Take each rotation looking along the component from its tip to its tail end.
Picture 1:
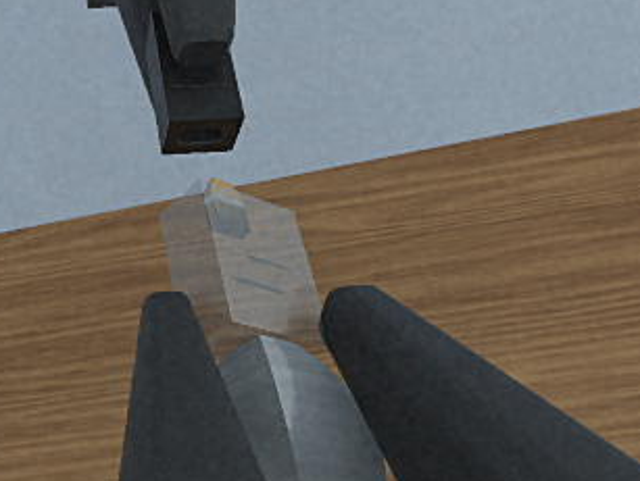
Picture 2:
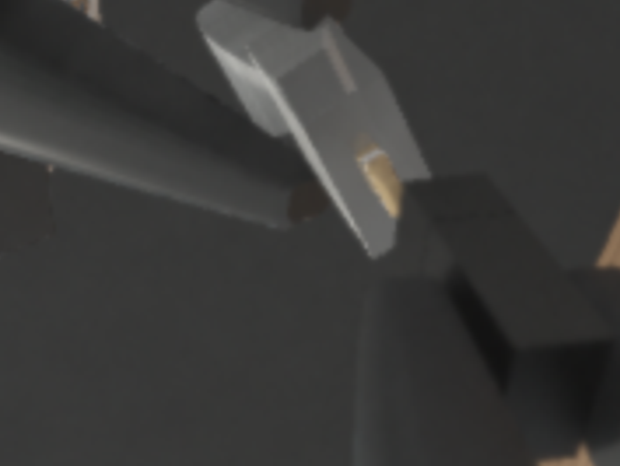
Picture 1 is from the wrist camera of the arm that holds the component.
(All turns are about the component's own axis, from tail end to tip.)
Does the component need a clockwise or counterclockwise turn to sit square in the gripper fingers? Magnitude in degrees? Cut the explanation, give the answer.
Clockwise, 29°

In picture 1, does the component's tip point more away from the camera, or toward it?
Away

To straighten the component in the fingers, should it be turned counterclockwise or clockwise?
Clockwise
